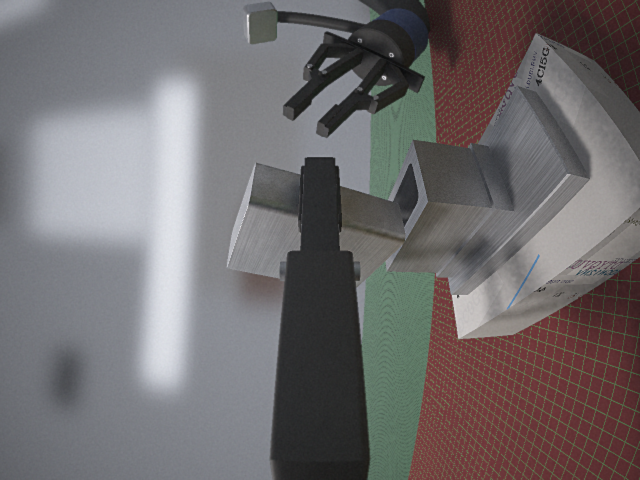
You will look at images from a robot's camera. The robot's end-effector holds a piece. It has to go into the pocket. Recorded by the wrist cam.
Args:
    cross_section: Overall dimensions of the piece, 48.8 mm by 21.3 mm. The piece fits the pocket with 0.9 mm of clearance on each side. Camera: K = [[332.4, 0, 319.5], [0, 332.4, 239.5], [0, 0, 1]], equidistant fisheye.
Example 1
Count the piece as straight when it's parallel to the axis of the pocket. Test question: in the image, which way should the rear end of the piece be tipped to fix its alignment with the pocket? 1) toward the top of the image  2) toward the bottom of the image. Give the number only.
2

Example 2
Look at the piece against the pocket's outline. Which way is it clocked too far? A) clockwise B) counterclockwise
B

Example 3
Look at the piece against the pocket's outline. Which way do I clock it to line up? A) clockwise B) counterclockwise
A

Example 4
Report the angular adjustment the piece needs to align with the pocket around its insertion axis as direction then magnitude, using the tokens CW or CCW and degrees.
CW 4.6

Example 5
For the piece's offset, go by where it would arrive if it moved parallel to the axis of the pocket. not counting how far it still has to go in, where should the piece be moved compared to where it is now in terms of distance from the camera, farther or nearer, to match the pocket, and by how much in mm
farther, 12 mm

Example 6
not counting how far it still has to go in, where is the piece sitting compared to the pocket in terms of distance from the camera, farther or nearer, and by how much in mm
nearer, 12 mm

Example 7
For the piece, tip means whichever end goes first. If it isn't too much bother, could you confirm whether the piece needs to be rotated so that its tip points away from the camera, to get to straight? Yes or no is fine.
No

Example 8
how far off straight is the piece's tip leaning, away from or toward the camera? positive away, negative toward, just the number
+14.2°

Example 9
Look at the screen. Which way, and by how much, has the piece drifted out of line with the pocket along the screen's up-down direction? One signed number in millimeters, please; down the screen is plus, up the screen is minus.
+20 mm
